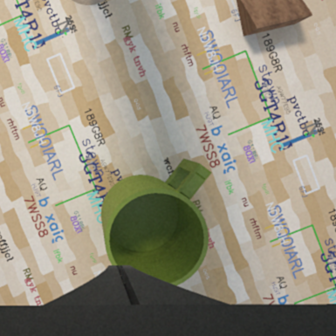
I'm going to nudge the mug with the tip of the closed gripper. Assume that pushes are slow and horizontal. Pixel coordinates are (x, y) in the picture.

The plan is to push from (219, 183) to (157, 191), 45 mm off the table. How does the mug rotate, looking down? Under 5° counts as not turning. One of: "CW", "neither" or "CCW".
CCW
